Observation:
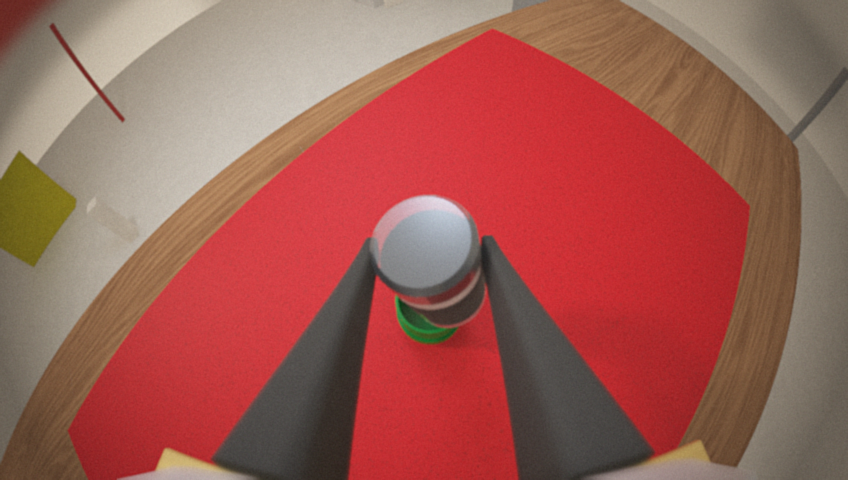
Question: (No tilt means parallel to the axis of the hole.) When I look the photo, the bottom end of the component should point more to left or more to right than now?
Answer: left

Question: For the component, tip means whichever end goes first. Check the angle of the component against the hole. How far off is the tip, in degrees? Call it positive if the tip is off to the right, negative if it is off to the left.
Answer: +11.1°

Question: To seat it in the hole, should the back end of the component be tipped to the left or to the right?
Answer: right

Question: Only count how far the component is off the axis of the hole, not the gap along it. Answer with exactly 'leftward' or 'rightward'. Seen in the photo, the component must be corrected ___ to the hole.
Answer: leftward

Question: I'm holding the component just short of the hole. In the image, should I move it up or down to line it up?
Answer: up
